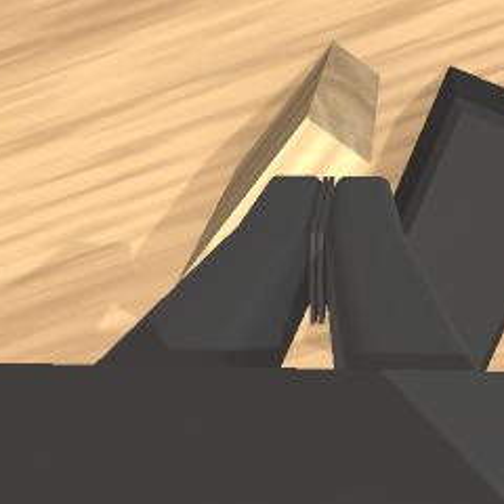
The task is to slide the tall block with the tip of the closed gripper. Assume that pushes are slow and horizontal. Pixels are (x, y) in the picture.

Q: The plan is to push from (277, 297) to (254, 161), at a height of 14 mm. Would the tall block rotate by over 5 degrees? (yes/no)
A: yes
